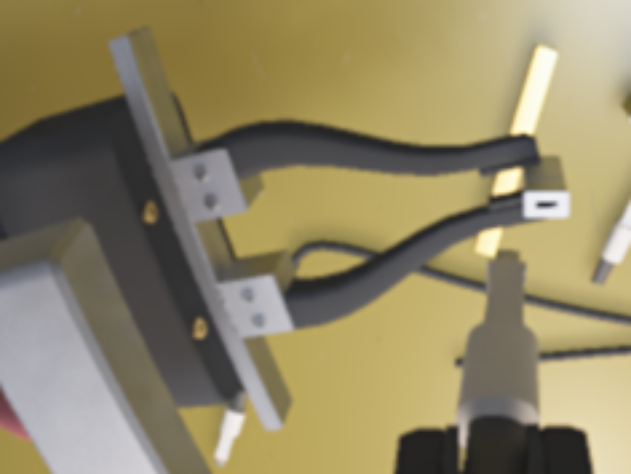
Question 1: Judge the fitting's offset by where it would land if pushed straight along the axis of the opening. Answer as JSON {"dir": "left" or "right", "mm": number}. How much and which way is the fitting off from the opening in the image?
{"dir": "left", "mm": 8.8}

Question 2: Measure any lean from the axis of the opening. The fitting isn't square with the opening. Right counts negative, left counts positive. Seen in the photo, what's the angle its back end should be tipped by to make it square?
-2°
